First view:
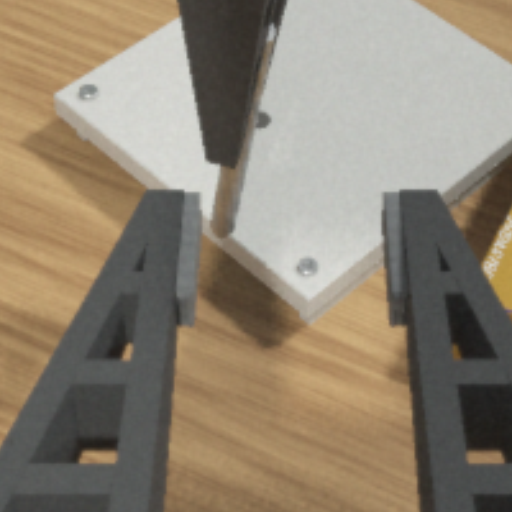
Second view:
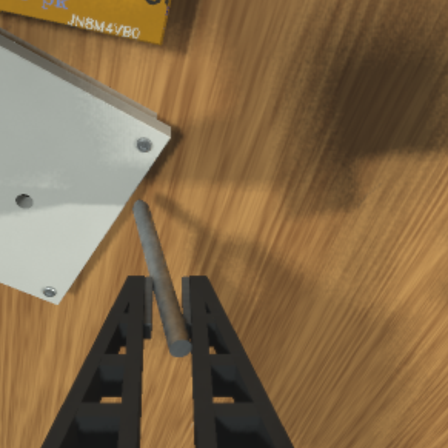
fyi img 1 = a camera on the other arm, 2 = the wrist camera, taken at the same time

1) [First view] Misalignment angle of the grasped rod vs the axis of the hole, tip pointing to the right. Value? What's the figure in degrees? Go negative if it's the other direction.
-5
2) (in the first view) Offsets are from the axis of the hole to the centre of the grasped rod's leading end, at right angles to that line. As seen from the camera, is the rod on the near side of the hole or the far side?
near
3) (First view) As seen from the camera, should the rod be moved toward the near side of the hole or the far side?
far
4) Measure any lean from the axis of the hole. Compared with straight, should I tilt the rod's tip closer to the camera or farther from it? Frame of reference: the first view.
Closer to the camera.
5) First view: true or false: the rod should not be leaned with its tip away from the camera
true
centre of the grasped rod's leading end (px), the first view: (221, 232)
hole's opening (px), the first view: (258, 119)
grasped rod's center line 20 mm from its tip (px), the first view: (230, 181)
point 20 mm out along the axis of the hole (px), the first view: (260, 52)
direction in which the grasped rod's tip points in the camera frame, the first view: [-0.13, 0.45, 0.88]
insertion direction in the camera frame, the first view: [-0.04, 0.62, 0.78]
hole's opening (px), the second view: (24, 201)
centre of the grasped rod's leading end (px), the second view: (139, 204)
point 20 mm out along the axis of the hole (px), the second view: (13, 242)
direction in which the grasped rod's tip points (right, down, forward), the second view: [-0.17, -0.60, 0.79]
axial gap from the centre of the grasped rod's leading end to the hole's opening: 3.4 mm
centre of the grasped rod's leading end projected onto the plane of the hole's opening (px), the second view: (139, 197)
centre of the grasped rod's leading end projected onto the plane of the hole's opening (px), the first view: (221, 242)
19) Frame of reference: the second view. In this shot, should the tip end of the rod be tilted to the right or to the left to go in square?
It should be tilted to the right.
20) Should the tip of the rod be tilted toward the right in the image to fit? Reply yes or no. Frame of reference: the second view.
yes
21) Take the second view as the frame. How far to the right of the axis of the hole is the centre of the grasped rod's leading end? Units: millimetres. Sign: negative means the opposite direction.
34.4
